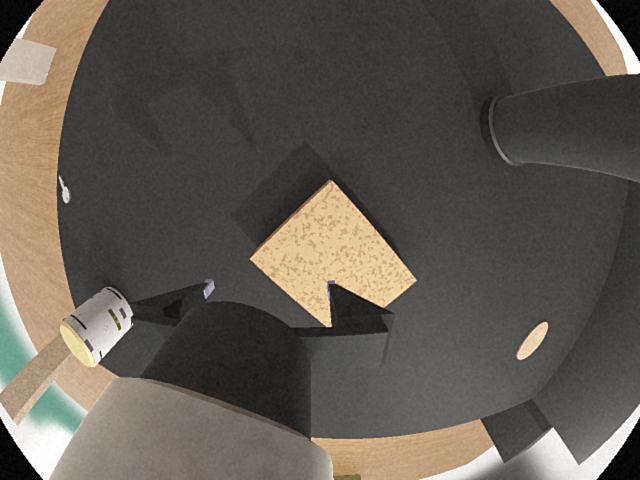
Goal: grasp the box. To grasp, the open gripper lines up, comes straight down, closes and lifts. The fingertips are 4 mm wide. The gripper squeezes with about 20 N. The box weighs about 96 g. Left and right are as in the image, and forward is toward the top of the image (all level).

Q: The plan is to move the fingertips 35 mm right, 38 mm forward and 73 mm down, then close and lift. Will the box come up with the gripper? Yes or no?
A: No
